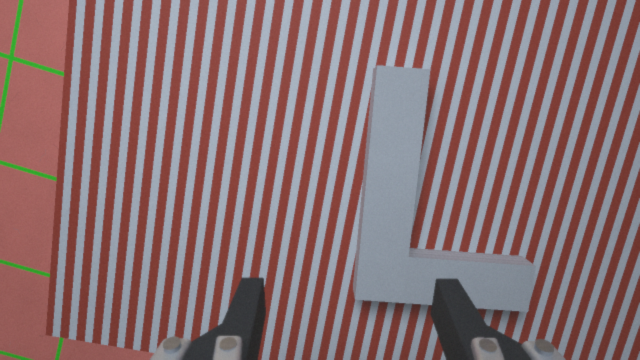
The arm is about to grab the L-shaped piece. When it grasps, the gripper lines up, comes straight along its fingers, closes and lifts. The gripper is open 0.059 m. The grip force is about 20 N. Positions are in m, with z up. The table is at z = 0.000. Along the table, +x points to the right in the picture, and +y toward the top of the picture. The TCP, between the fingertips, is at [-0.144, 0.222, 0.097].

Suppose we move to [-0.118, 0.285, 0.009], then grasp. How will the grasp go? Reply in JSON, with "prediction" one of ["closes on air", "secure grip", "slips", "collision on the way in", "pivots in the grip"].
{"prediction": "secure grip"}

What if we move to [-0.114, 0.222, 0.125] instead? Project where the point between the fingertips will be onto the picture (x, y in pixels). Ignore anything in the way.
[463, 343]

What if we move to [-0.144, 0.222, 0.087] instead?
[347, 285]

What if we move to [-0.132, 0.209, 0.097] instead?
[380, 329]

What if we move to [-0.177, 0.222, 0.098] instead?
[253, 298]

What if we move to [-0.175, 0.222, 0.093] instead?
[260, 291]
